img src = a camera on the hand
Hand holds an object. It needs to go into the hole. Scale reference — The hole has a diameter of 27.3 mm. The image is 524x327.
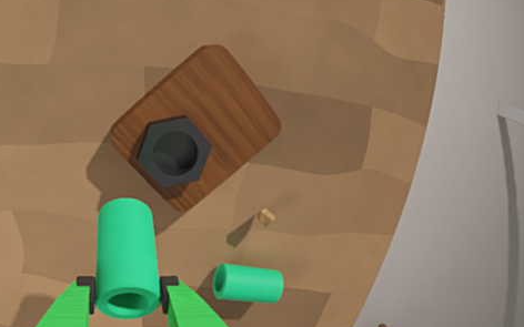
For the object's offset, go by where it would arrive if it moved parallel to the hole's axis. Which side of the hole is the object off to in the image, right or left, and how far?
Left, 36.0 mm
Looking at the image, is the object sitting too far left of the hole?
Yes
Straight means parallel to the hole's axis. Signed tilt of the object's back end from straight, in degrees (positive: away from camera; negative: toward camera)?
+18°
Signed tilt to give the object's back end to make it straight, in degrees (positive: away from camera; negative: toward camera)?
-18°
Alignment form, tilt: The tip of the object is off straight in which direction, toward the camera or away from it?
The tip is off straight by 18° toward the camera.
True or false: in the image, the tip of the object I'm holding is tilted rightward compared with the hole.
True
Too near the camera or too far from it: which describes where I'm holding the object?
Too far from it.
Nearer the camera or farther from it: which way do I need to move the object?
Nearer the camera.
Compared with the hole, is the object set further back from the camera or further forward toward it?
Further back
